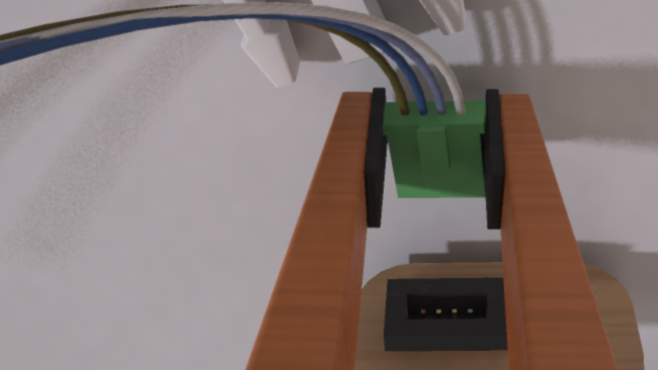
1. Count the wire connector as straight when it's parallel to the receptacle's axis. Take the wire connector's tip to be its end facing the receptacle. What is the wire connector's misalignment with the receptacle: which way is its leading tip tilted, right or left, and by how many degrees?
Right, 4 degrees

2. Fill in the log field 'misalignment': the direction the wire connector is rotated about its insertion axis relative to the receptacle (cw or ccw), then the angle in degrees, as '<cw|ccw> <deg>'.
cw 5

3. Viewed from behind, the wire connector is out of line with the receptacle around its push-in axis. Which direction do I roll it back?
Counterclockwise

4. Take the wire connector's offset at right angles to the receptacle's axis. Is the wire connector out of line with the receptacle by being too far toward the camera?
No

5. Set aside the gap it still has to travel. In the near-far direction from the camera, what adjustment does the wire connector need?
Move it nearer the camera.

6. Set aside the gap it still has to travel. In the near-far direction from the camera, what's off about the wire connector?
It's too far from the camera.

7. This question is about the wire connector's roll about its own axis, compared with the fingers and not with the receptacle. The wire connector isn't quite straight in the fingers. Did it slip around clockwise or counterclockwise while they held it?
It slipped around clockwise, 5 degrees.

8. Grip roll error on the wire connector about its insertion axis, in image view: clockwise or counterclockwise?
clockwise
